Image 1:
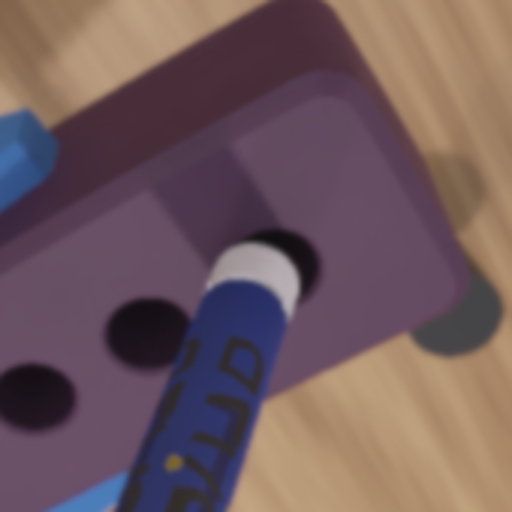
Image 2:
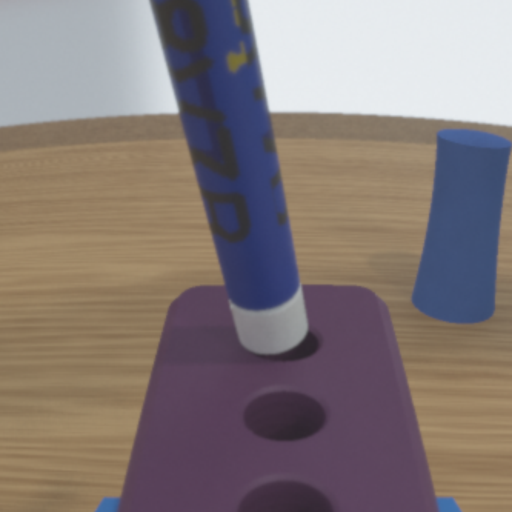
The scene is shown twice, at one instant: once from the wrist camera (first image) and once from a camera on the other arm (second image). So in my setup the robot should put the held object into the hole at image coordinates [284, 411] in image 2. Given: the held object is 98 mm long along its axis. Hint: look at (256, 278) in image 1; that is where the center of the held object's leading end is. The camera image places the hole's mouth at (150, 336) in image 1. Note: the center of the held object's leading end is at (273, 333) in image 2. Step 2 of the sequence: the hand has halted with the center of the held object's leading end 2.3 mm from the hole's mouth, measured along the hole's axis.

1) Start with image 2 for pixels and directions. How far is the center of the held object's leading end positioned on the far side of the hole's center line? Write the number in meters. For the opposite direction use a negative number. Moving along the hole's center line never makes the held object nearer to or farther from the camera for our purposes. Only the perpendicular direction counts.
0.0171
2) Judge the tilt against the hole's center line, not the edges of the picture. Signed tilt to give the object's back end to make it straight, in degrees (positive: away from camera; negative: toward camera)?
+12°
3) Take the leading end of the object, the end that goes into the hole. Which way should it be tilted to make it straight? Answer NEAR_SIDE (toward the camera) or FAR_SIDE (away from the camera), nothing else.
NEAR_SIDE
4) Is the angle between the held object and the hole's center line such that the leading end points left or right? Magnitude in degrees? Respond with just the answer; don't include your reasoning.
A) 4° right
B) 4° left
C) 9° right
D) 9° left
C
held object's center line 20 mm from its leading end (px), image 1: (226, 362)
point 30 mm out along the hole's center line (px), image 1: (153, 481)
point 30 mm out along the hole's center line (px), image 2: (285, 208)
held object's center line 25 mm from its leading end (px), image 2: (244, 201)
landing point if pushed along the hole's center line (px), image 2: (274, 346)
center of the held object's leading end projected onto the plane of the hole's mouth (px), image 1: (255, 269)
